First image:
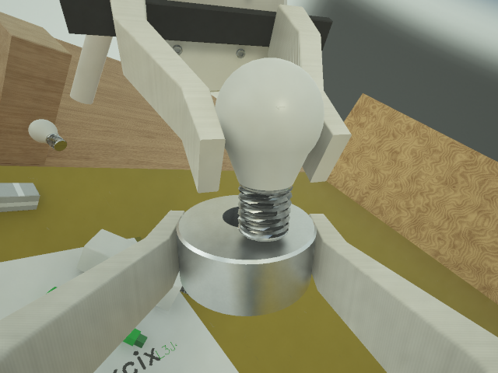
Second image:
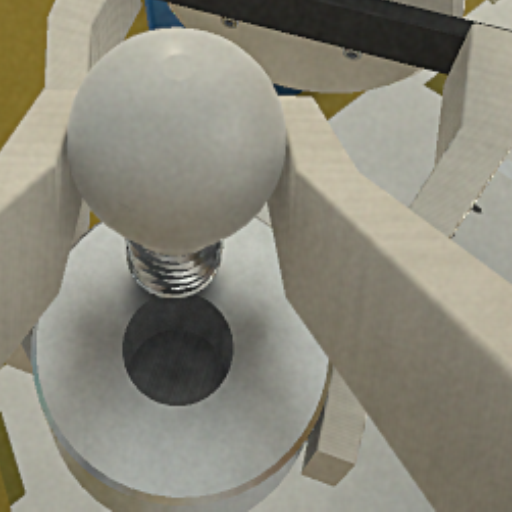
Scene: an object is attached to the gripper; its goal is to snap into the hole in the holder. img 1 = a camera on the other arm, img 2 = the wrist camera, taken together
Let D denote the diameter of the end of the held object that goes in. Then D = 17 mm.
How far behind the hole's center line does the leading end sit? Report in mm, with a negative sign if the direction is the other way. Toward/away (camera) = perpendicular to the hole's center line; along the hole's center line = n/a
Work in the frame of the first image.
-13.5

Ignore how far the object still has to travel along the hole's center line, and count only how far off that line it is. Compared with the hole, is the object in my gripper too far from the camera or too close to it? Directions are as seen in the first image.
It's too close to the camera.

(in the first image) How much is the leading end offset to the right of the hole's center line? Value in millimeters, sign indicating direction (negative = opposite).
6.0
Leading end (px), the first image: [263, 229]
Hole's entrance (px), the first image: [246, 216]
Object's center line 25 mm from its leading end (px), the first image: [266, 155]
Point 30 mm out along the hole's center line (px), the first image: [248, 137]
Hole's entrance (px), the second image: [178, 345]
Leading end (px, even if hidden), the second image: [173, 254]
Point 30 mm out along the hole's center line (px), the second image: [181, 263]
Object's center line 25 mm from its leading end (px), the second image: [175, 178]
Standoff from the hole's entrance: 2.4 mm
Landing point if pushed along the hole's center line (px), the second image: [173, 260]
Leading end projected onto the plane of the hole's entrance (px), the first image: [263, 235]
